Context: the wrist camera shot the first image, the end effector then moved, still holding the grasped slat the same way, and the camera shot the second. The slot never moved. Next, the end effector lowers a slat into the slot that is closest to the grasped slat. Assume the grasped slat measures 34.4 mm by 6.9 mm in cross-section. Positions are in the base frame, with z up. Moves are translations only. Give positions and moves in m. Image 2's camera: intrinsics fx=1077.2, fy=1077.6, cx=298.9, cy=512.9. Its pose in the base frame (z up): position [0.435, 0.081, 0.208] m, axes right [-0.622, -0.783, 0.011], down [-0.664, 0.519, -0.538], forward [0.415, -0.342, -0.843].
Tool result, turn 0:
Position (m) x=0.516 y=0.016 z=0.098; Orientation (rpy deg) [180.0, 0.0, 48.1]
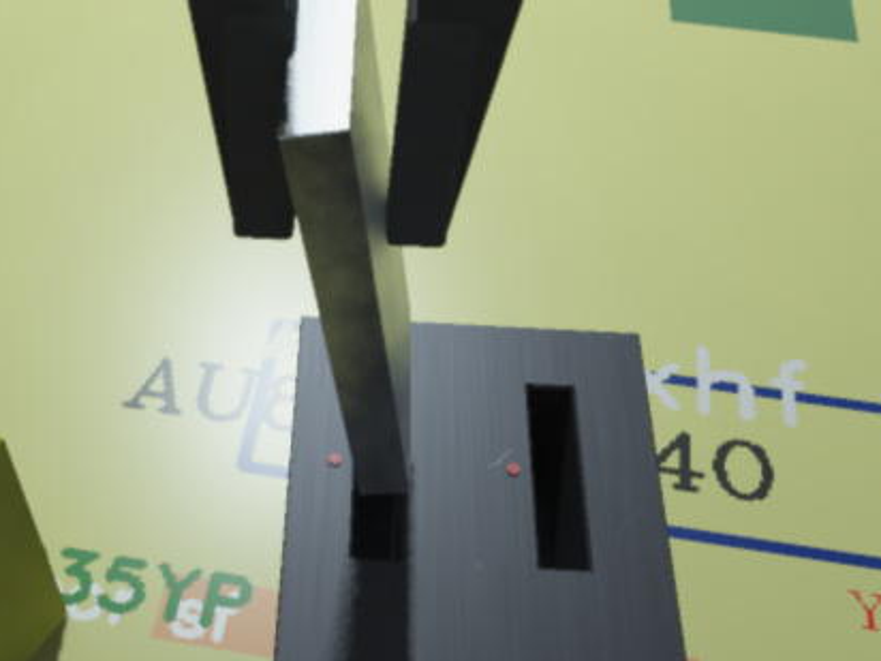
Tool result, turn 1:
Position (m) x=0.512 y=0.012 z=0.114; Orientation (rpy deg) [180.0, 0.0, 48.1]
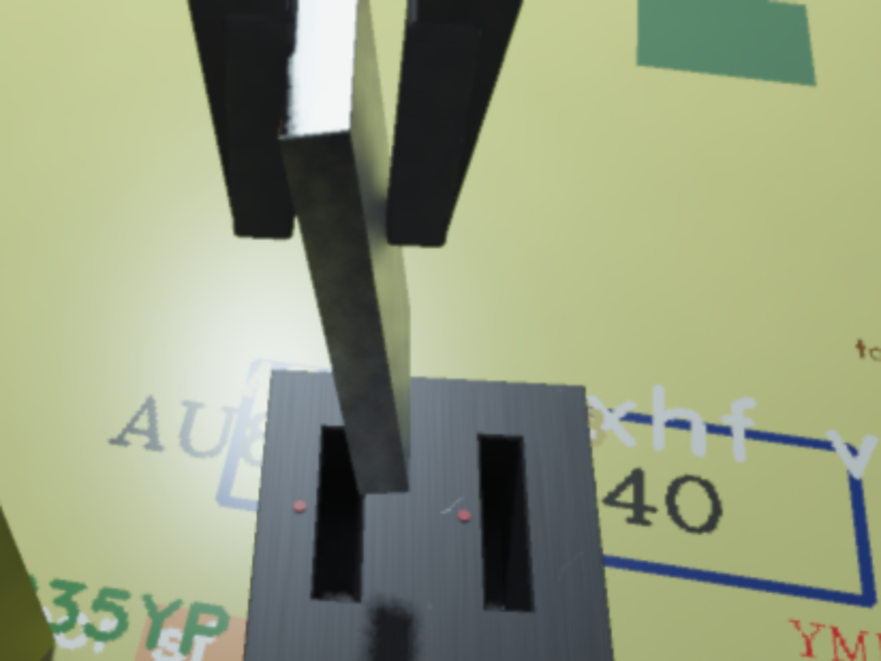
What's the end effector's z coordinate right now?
0.114 m

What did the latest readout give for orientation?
[180.0, 0.0, 48.1]
